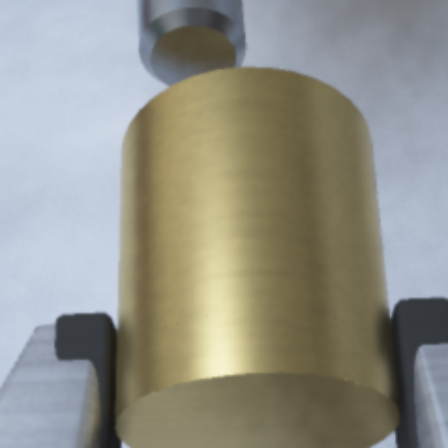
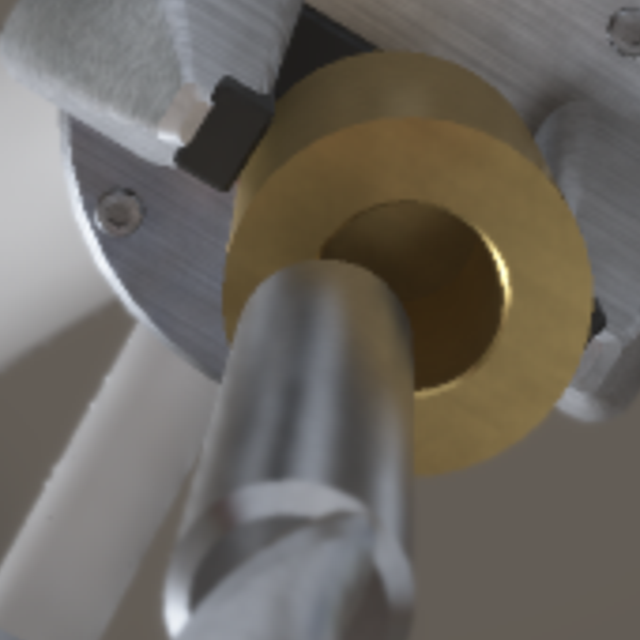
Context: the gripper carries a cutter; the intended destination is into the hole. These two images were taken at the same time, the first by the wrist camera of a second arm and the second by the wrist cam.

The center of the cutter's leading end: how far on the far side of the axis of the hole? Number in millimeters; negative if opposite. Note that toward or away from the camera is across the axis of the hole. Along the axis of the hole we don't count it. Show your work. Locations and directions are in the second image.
The second image: leading end at x=324, y=340, hole at x=407, y=299
The first image: leading end at x=193, y=60, hole at x=246, y=162
Let g be the gap along the axis, d the offset away from the second image's camera, and s the offset to the right in the second image
s ≈ -5.7 mm
In the second image it looks 1.7 mm out along the axis: 0.27 g + 0.96 d + 0.07 s = 1.7
In the first image it looks 10.3 mm out along the axis: 0.79 g + 0.5 d - 0.37 s = 10.3
Solving: g = 10.9 mm, d = -0.9 mm
Answer: -0.9

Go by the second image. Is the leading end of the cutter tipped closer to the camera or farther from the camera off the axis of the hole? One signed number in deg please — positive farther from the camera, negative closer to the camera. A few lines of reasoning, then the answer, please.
If it were straight, the cutter would be seen about 17° from end-on
It's seen about 17° from end-on
Its back end leans 17 - 17 = 0°
Answer: 0

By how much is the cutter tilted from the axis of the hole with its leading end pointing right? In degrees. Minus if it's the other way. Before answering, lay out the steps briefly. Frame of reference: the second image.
Leading end at x=324, y=340
30 mm back along its center line: x=300, y=516
If it were straight, that would be at x=327, y=517
The difference has a component of 26.4 px left
At about 20.25 px/mm, that's 26.4 / 20.25 = 1.3 mm
Its back end leans asin(1.3 / 30) = 2° that way, so its leading end points right
Answer: +2
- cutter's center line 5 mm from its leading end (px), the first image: x=190, y=21
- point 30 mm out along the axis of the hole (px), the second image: x=431, y=449
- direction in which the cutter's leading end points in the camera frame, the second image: [0.04, -0.15, 0.99]
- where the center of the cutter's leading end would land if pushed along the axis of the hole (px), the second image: x=324, y=293
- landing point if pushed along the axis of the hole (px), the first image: x=194, y=147

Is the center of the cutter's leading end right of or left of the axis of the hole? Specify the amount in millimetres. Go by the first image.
5.2 mm left

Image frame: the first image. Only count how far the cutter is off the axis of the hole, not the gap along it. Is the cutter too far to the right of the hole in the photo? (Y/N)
N
